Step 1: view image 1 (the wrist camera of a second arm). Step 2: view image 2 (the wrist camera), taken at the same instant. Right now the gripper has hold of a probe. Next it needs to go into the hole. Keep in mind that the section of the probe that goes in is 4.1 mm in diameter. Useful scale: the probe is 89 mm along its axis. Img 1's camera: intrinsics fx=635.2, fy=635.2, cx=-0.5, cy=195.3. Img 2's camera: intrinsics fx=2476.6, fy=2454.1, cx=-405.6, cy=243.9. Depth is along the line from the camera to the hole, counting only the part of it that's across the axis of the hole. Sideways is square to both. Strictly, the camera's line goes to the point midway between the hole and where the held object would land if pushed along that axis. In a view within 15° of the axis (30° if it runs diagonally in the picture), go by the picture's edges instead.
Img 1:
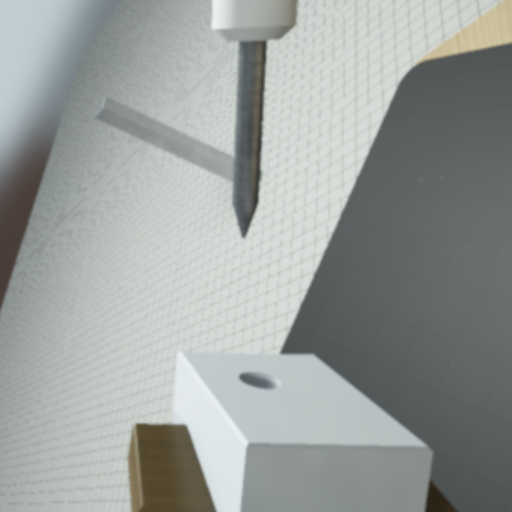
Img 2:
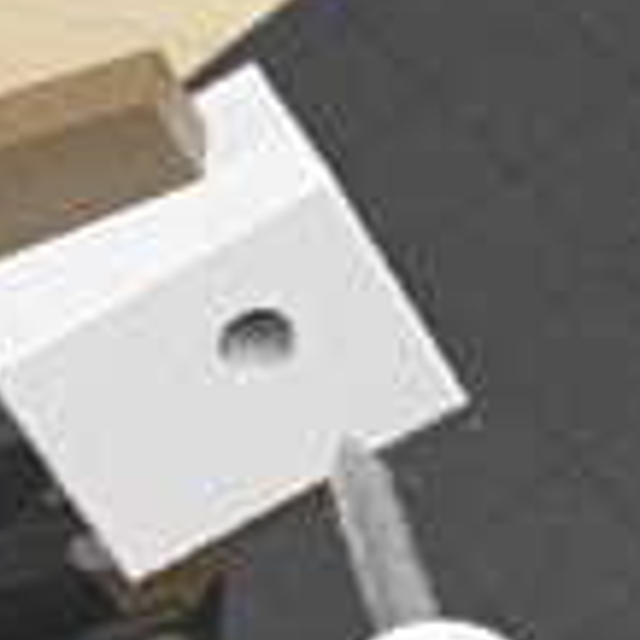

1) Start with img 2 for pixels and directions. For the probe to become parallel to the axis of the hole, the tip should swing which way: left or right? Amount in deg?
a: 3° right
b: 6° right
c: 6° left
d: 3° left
c
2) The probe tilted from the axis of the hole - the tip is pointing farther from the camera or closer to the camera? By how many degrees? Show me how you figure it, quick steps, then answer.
If it were straight, the probe would be seen about 34° from end-on
It's seen about 30° from end-on
Its rear end leans 34 - 30 = 4° closer to the camera, so its tip points farther from the camera
Answer: 4° farther
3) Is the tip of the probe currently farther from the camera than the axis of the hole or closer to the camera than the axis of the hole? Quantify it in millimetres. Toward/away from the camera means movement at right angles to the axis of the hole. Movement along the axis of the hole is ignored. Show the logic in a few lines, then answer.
Img 2: tip at (345, 437), hole at (257, 343)
Img 1: tip at (243, 238), hole at (259, 380)
Let g be the gap along the axis, d the offset away from img 2's camera, and s the offset to the right in img 2
s ≈ 2.3 mm
In img 2 it looks 9.1 mm out along the axis: 0.52 g + 0.85 d - 0.01 s = 9.1
In img 1 it looks 22.3 mm out along the axis: 0.92 g + 0.14 d + 0.35 s = 22.3
Solving: g = 24.0 mm, d = -3.9 mm
Answer: 3.9 mm closer
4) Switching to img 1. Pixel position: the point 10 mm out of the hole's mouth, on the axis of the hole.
(265, 323)
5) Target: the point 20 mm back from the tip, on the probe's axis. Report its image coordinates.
(249, 118)
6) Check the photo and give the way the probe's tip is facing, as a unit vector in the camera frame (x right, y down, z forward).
[0.05, 0.97, 0.24]
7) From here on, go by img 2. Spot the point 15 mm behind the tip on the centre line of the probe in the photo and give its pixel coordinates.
(380, 543)
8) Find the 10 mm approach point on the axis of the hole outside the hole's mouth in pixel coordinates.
(289, 401)
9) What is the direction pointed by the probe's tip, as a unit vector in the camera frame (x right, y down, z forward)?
[0.11, -0.42, 0.90]
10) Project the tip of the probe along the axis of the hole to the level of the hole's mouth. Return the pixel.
(263, 294)
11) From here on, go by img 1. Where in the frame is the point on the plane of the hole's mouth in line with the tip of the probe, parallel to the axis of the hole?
(231, 373)
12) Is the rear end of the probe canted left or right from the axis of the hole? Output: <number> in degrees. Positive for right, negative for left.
-2
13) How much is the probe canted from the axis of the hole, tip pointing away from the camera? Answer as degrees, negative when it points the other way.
+7
